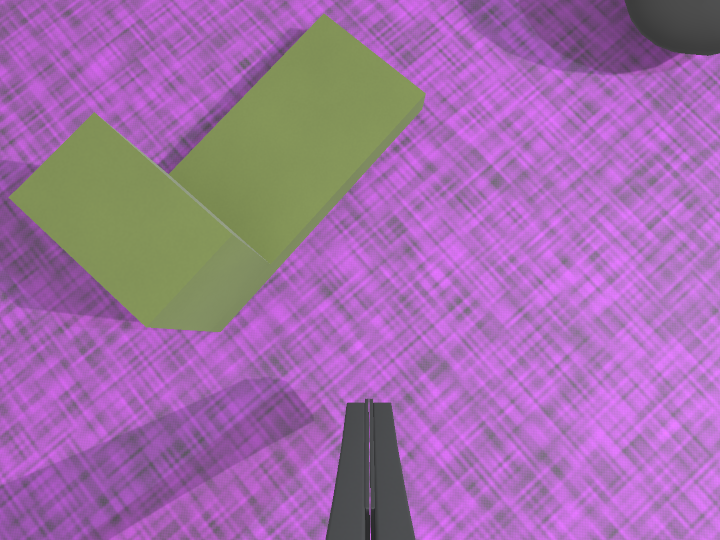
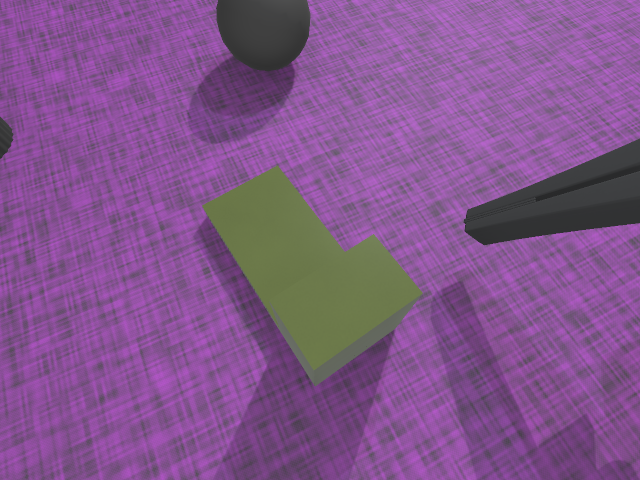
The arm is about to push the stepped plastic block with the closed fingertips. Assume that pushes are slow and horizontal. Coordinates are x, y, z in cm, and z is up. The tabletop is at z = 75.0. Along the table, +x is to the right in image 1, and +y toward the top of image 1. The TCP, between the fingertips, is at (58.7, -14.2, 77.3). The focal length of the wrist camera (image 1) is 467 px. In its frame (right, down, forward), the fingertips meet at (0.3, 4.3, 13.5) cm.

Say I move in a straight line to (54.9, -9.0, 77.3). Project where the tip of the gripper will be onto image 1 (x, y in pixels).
(244, 242)

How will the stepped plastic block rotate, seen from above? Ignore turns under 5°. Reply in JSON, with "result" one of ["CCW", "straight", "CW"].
{"result": "straight"}
